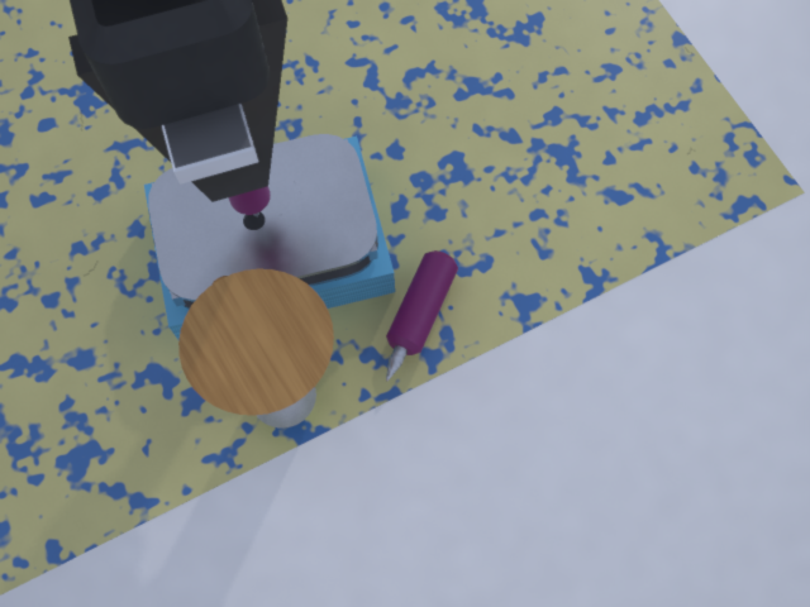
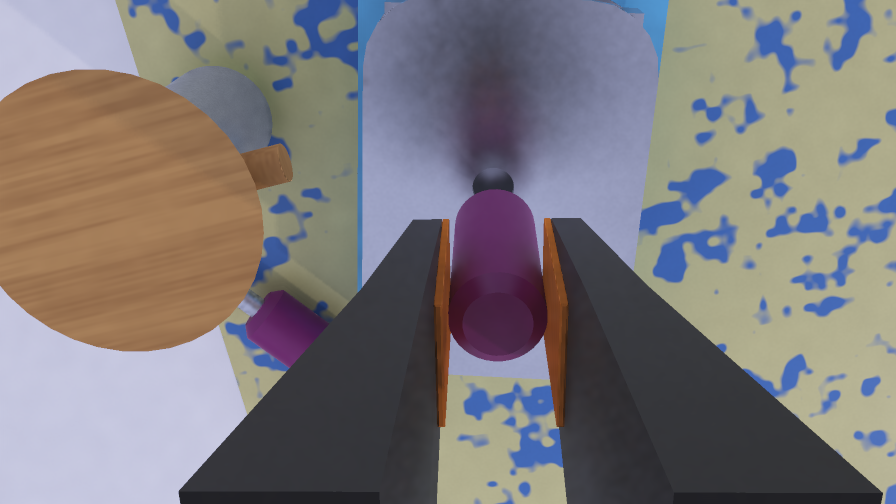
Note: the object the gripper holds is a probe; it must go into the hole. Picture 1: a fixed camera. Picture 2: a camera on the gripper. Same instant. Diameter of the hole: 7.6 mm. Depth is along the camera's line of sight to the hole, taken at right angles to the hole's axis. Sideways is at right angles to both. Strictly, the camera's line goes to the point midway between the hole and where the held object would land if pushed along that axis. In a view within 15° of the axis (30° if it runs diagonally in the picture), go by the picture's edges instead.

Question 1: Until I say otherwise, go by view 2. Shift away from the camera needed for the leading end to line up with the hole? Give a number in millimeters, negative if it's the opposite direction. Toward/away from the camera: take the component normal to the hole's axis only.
-1.4

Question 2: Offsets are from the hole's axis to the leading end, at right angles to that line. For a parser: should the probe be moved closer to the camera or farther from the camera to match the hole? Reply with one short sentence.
It should be moved closer to the camera.

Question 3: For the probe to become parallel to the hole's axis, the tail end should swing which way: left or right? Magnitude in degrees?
0°

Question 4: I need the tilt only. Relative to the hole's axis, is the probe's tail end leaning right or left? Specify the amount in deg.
0°
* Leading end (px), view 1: (257,216)
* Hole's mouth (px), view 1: (254,220)
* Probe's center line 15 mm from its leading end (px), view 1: (249,195)
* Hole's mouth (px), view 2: (493,187)
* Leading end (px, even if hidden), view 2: (493,198)
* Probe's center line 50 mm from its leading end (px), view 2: (497,324)
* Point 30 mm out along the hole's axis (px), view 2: (496,250)
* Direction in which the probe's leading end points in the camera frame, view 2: [0.04, -0.39, 0.92]
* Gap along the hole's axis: 1.9 mm
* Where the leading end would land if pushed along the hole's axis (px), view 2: (493,194)
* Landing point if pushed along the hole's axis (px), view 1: (257,218)

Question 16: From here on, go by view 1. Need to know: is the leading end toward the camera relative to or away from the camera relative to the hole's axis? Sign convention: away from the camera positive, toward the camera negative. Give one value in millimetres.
0.0
